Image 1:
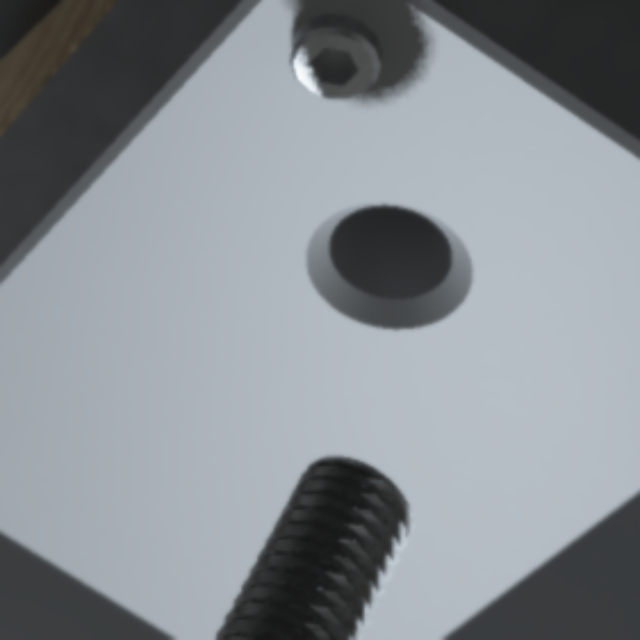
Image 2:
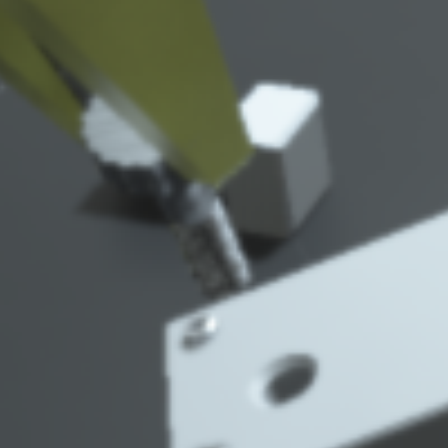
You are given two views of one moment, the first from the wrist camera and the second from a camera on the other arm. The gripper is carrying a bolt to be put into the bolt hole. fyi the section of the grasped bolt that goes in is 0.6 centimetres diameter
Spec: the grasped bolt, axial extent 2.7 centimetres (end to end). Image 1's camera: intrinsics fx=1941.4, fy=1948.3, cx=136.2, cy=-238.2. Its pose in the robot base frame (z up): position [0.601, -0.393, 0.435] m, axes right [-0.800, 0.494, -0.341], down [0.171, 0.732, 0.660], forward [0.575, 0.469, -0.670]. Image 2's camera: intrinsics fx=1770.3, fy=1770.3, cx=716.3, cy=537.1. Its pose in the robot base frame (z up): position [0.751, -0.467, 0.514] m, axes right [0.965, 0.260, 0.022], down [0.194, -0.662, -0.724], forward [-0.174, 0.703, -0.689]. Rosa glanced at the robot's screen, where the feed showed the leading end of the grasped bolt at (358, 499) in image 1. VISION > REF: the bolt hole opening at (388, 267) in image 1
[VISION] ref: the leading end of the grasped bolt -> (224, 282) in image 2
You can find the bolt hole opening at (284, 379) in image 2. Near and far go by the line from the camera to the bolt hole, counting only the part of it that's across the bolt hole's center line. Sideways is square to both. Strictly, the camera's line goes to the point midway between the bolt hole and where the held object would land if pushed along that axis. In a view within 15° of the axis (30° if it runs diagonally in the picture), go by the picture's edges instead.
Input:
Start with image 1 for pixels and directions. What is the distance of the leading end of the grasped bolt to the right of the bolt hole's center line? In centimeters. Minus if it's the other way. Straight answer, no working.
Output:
-0.03
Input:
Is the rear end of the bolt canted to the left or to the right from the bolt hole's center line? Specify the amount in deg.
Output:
16° left
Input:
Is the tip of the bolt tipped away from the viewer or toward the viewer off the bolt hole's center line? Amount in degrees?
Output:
1° toward
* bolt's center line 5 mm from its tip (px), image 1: (319, 576)
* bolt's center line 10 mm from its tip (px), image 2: (198, 224)
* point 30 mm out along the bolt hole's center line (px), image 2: (163, 189)
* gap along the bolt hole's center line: 1.62 cm
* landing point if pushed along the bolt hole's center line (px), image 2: (286, 379)
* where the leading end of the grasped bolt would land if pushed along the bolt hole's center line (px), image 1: (383, 269)
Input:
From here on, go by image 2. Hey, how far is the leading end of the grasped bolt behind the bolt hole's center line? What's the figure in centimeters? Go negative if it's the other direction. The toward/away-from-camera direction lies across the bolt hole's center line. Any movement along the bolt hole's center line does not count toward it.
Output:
-0.02
